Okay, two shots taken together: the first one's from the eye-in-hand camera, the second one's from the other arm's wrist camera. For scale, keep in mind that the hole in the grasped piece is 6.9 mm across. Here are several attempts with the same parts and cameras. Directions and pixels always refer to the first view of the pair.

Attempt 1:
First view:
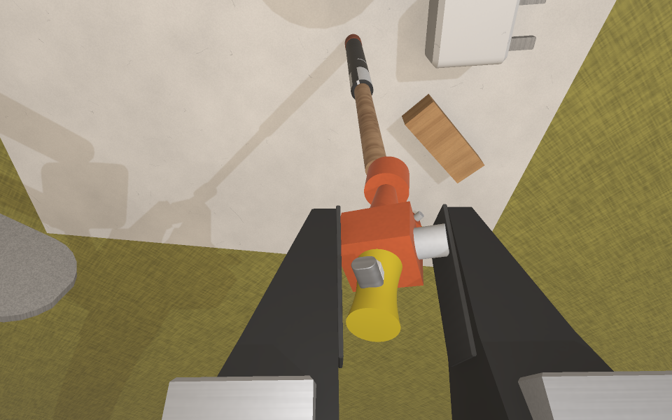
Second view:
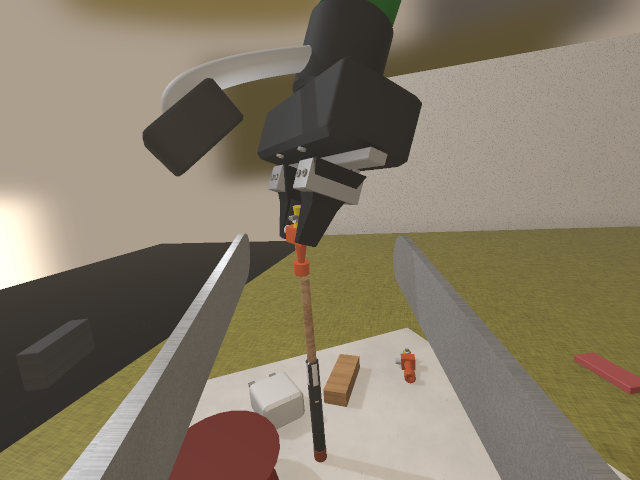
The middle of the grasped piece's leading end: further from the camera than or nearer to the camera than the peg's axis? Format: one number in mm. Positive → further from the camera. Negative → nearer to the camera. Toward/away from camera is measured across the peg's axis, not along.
0

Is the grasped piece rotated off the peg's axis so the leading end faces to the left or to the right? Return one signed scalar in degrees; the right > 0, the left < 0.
10
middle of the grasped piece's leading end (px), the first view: (388, 174)

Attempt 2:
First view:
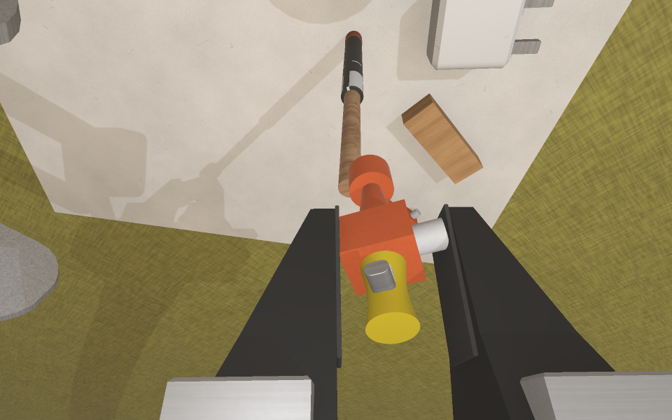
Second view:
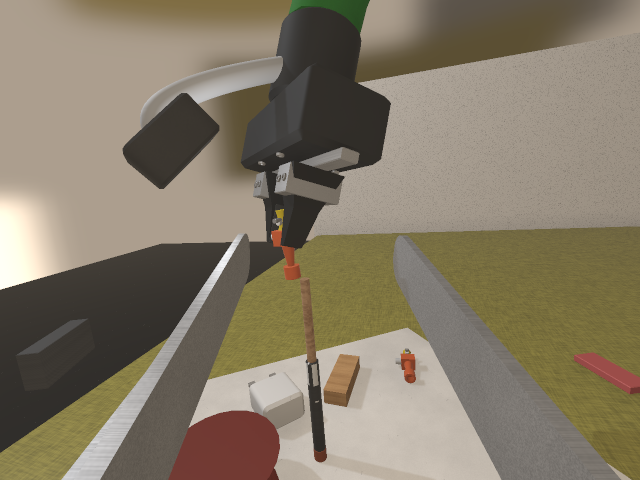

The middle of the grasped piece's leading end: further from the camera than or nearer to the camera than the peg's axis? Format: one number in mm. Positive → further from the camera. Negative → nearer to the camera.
-6

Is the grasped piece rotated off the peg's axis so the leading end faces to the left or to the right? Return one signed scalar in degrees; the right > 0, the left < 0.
-3
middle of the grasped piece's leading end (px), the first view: (368, 172)

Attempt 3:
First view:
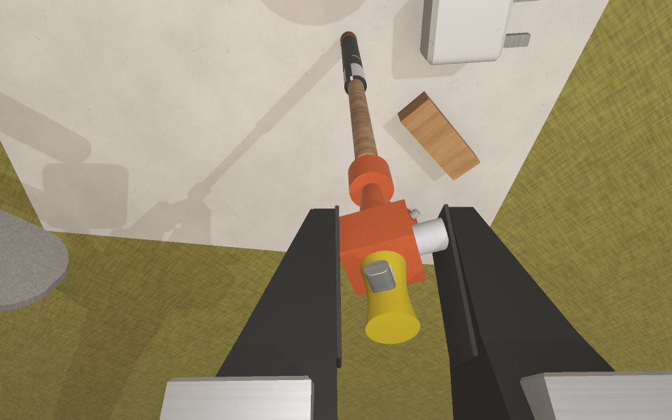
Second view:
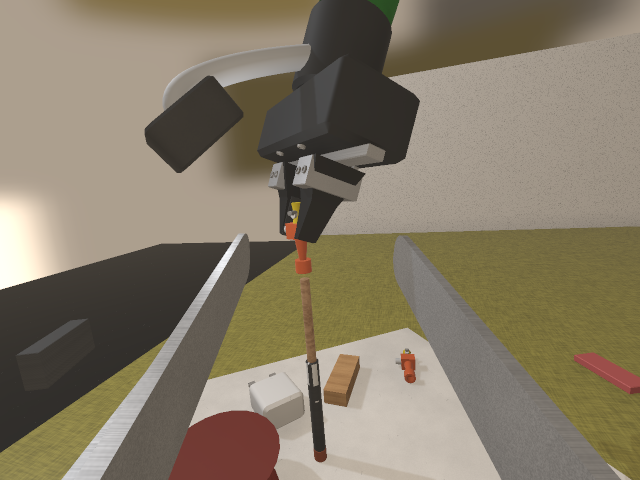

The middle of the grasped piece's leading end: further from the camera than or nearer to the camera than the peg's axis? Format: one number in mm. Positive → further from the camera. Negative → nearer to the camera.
0

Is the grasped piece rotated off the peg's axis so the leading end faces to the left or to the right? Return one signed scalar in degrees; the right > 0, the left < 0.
0
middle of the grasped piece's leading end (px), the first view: (368, 172)
